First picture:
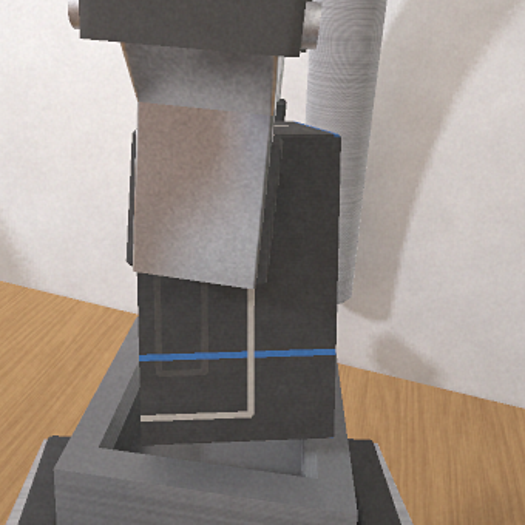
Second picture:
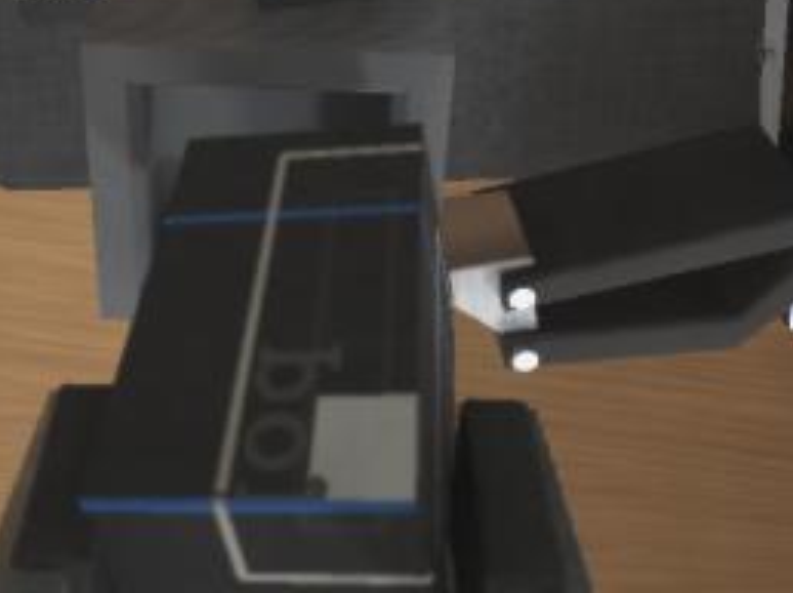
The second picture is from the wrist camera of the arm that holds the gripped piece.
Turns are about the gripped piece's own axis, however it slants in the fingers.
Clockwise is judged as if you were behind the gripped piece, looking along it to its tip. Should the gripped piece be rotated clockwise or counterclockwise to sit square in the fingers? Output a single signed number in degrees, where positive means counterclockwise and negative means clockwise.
-12.1

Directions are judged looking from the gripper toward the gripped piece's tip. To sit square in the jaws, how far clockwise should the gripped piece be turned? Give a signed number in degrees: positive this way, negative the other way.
12.1

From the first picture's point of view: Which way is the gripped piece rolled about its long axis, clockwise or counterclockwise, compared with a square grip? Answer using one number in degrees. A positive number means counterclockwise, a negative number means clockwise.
12.1
